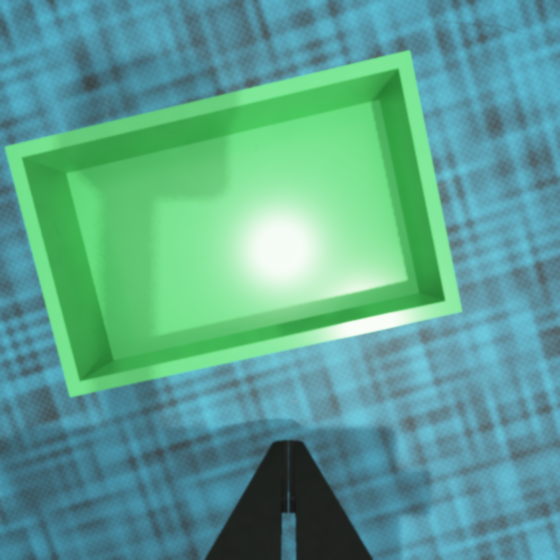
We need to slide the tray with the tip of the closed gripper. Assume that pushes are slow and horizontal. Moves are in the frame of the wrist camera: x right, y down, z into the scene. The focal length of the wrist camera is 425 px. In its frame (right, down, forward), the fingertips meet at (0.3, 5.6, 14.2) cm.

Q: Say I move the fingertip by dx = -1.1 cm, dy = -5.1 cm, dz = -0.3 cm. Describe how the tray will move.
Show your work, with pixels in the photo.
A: The push goes from (288, 446) to (254, 293).
In the photo, it goes mostly up.
The center of mass is at (241, 232).
The push's line passes through the center of mass.
Pushing up, through the center of mass, slides it with almost no turn.
Answer: It slides along with almost no turn.

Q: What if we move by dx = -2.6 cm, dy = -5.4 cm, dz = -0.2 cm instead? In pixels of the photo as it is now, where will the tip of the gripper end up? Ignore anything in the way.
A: (210, 285)

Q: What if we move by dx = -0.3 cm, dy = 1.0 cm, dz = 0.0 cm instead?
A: (280, 476)

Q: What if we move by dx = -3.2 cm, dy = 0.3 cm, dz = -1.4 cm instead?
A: (183, 472)

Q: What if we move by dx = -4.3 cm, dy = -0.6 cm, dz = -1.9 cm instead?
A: (140, 449)
